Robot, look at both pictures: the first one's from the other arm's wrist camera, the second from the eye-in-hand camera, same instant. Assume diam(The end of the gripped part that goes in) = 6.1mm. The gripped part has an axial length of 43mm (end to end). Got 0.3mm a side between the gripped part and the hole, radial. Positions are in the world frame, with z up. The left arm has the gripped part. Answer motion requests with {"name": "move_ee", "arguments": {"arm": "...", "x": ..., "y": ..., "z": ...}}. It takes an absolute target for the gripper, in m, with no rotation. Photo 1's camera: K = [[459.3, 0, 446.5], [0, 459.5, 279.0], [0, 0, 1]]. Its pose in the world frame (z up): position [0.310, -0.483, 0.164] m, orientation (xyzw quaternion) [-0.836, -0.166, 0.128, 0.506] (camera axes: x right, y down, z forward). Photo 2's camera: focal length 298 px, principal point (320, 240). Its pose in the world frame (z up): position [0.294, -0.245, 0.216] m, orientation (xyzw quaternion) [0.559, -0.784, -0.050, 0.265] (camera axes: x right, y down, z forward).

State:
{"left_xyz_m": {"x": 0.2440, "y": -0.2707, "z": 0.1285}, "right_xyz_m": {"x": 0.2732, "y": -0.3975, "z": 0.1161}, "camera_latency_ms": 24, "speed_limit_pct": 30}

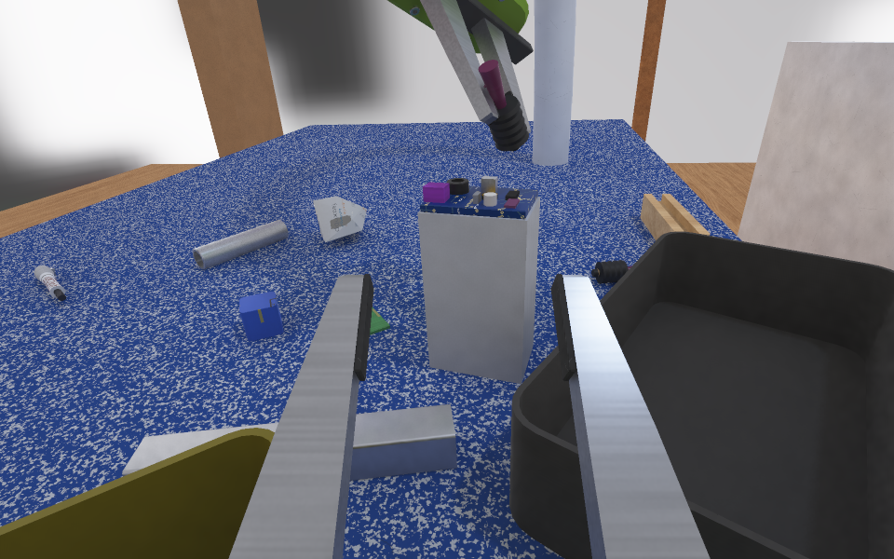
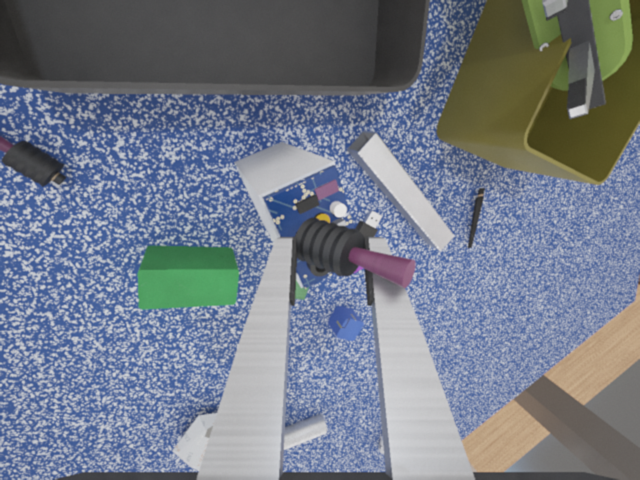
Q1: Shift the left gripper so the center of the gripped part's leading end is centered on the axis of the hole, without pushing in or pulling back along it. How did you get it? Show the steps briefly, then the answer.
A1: Now at {"x": 0.2440, "y": -0.2707, "z": 0.1285}
Move by {"x": -0.0268, "y": -0.0087, "z": 0.0000}
x: 0.2440 - 0.0268 = 0.2172
y: -0.2707 - 0.0087 = -0.2794
z: 0.1285 + 0.0000 = 0.1285
=> {"name": "move_ee", "arguments": {"arm": "left", "x": 0.2172, "y": -0.2794, "z": 0.1285}}

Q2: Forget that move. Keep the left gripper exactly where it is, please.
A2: {"name": "move_ee", "arguments": {"arm": "left", "x": 0.2440, "y": -0.2707, "z": 0.1285}}
